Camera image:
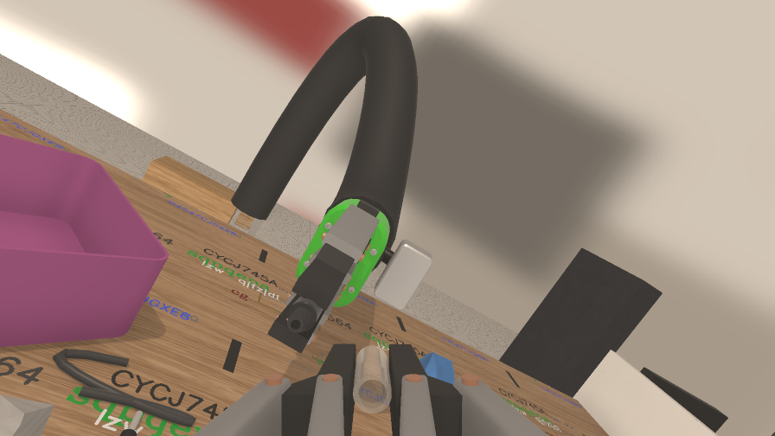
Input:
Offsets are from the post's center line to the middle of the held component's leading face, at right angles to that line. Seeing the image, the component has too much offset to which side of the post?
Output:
The right

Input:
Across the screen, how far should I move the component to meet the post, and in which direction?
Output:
33.7 mm to the left

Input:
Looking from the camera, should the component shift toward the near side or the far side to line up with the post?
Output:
Near side

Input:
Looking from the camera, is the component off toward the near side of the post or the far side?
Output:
Far side

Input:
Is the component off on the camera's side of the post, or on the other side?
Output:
the other side
